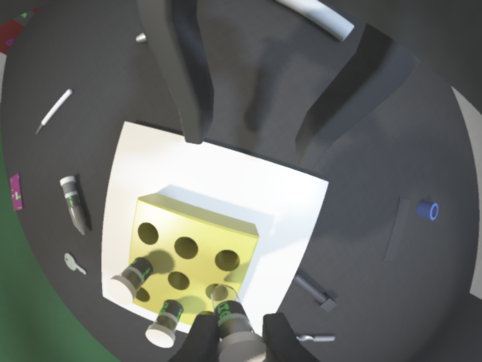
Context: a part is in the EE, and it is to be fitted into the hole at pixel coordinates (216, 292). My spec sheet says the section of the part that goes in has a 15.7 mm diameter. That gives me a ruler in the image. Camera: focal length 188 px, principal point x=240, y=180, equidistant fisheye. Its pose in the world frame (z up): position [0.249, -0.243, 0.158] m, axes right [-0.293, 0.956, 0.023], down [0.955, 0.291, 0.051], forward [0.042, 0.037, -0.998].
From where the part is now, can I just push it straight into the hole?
No. Swing the part's tail end 10° to the left and 9° away from the viewer, pivoting on its tip. Shift the part 2.2 mm to the left and 11.2 mm away from the viewer. Then slide it straight in.

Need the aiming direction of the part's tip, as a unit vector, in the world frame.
[0.17, -0.16, -0.97]
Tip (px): x=220, y=286
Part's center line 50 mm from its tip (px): x=236, y=334
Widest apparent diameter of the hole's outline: 24 px
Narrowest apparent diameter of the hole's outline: 18 px
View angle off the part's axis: 29°
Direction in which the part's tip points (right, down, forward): [-0.23, 0.07, 0.97]
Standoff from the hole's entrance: 6.3 mm
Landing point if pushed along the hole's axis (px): x=221, y=281
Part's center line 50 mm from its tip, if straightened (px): x=213, y=343
